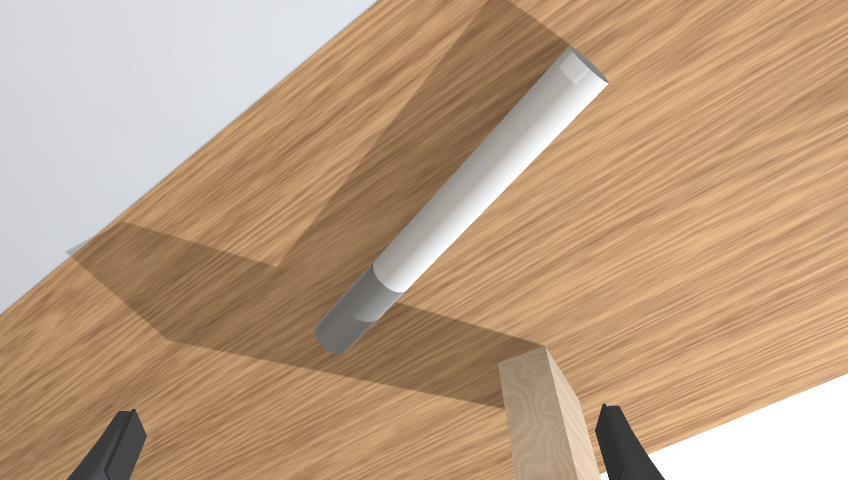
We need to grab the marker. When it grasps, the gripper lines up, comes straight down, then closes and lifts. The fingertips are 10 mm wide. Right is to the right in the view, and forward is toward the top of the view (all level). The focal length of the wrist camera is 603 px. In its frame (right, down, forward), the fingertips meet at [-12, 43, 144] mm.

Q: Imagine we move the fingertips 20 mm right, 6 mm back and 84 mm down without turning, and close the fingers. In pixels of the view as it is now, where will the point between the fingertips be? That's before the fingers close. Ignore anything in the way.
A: [439, 233]

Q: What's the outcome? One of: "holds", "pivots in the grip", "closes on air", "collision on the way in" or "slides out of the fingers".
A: holds

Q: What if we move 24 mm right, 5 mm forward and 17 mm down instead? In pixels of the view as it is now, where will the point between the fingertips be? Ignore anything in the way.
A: [466, 351]

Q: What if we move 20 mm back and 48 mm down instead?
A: [382, 333]

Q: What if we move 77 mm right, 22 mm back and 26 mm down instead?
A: [640, 389]

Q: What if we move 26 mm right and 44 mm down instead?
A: [467, 295]
